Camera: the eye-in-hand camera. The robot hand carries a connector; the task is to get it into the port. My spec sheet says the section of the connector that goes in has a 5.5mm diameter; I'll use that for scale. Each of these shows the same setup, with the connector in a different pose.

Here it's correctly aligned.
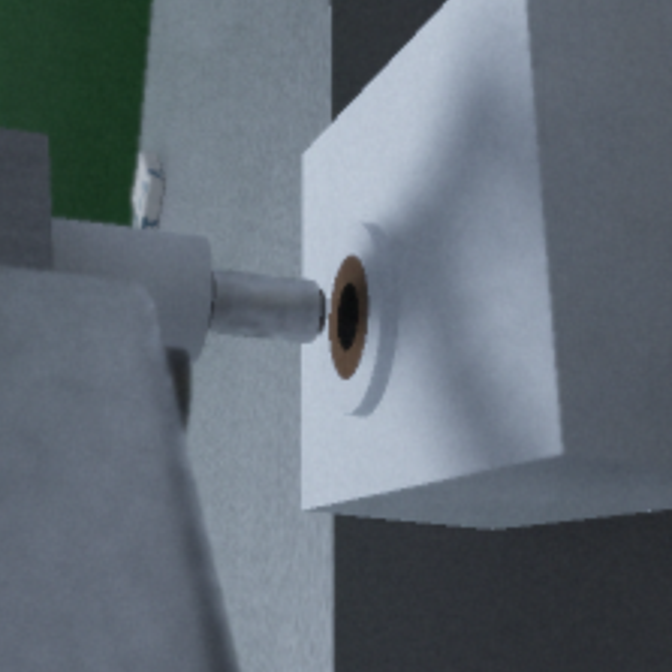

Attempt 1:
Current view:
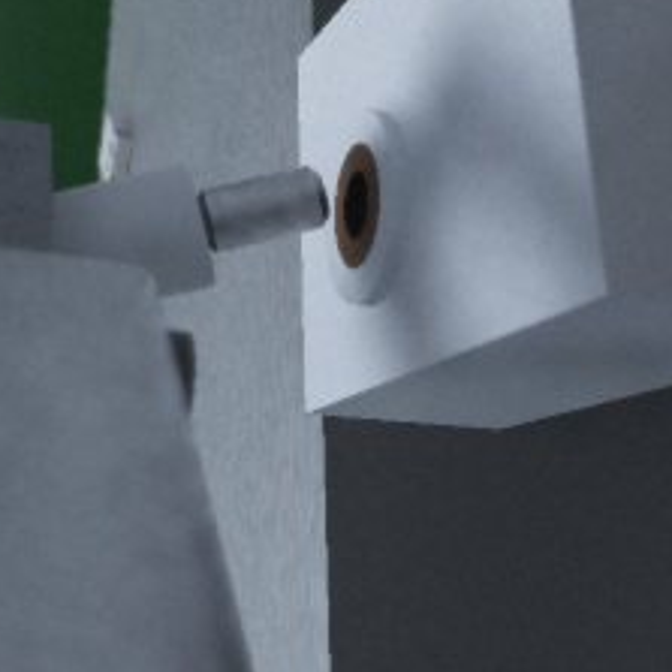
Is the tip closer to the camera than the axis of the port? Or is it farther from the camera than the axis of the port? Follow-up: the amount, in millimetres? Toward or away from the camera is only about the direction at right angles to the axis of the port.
1.1 mm farther

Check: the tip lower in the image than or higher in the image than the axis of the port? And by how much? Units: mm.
0.6 mm higher
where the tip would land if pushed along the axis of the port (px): (352, 197)

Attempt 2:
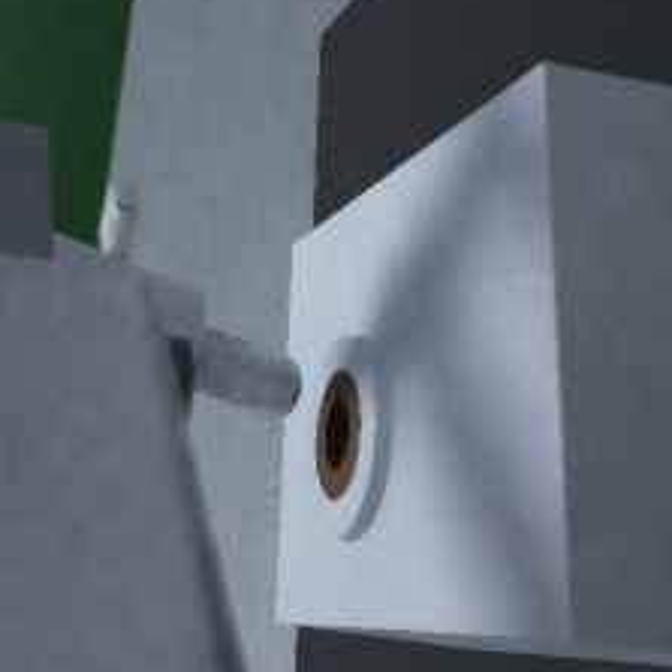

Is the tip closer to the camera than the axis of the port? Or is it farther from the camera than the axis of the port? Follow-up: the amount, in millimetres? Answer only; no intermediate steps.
3.0 mm farther

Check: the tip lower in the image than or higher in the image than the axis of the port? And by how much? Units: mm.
2.8 mm higher
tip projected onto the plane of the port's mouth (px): (328, 399)

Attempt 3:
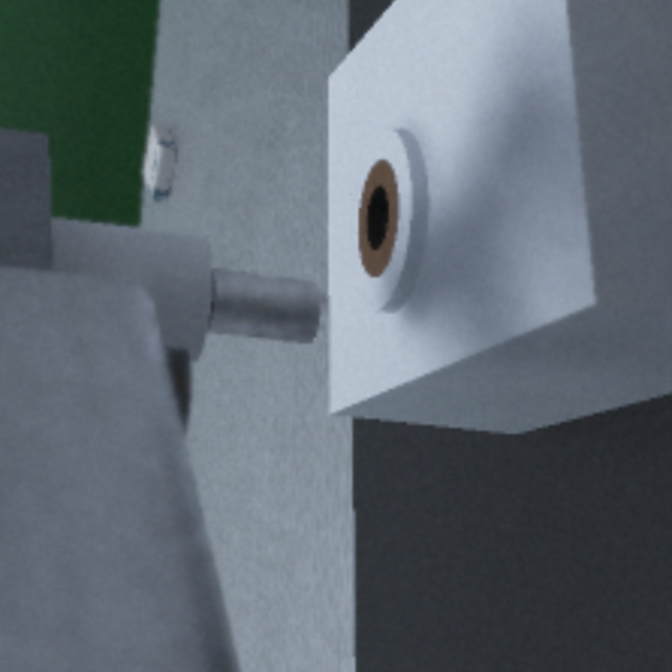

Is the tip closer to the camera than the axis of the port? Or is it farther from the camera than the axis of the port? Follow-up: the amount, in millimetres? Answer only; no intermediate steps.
1.8 mm closer

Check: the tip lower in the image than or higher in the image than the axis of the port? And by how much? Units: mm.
8.9 mm lower
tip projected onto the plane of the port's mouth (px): (377, 319)

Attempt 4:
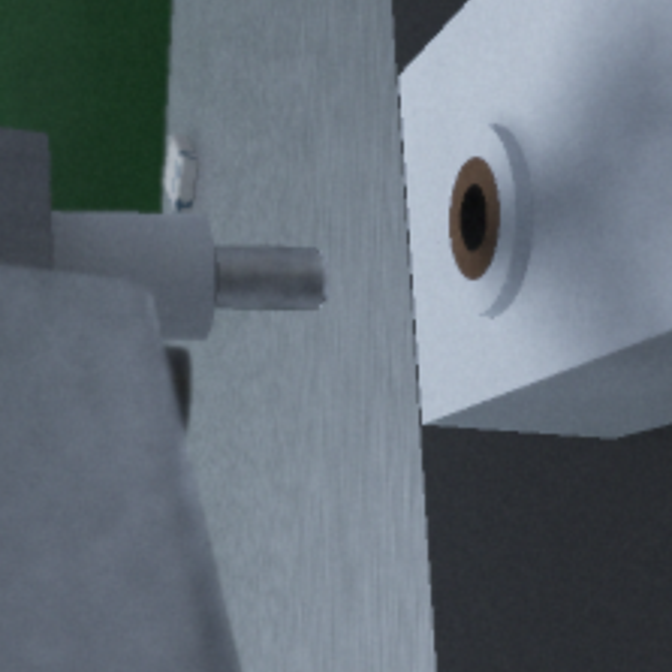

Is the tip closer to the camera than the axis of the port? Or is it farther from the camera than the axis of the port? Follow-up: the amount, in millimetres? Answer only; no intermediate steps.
3.9 mm farther

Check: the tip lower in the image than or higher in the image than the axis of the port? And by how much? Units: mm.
6.4 mm lower
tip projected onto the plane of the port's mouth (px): (453, 289)
